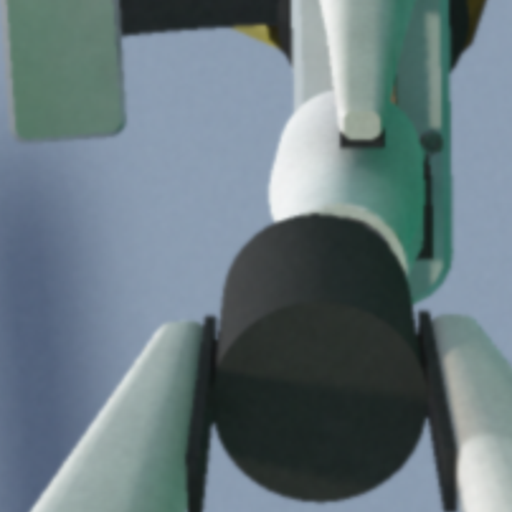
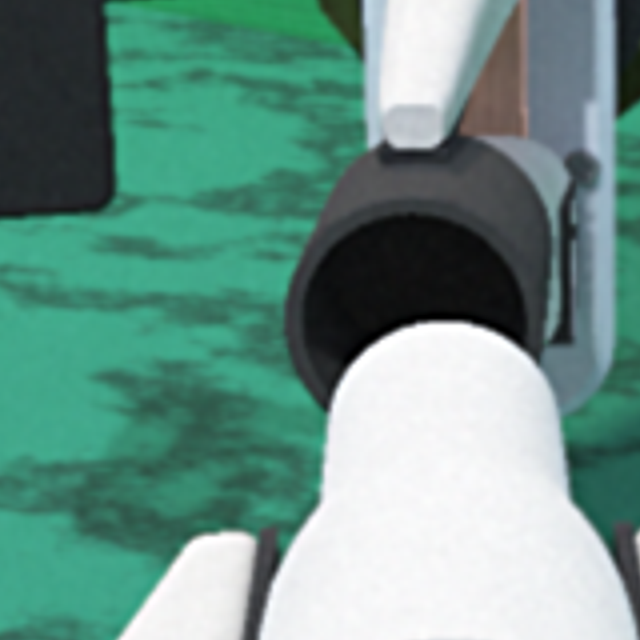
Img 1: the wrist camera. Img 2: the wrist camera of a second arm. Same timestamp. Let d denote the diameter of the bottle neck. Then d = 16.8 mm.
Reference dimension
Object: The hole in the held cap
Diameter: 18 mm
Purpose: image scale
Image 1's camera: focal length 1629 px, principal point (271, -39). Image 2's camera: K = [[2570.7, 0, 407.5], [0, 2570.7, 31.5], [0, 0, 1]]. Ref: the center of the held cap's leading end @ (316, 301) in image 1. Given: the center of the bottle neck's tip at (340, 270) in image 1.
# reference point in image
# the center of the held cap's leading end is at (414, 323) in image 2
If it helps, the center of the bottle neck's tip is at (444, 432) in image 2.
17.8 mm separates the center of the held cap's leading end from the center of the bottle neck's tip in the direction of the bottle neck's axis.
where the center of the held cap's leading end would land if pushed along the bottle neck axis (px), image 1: (322, 253)
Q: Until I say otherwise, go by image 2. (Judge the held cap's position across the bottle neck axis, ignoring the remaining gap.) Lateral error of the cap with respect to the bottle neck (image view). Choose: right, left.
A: Left
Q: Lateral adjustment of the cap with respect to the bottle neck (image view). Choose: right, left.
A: Right
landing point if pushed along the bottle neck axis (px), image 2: (412, 404)
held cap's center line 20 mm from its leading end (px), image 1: (318, 382)
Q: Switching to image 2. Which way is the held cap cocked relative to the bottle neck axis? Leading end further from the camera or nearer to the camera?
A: nearer
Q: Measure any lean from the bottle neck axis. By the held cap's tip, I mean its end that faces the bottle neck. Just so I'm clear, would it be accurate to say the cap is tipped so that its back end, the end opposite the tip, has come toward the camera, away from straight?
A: No
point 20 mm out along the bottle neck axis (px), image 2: (442, 339)
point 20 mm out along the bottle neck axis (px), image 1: (335, 327)
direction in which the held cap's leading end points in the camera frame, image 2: [-0.08, 0.17, -0.98]
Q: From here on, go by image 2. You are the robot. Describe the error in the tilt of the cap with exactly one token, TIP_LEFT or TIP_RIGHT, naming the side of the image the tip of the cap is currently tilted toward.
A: TIP_LEFT
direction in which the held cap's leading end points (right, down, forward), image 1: [0.02, -0.20, 0.98]
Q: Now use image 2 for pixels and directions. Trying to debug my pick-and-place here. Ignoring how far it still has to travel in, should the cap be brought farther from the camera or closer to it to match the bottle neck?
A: Farther
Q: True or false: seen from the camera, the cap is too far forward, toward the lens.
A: True
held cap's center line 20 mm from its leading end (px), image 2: (432, 258)
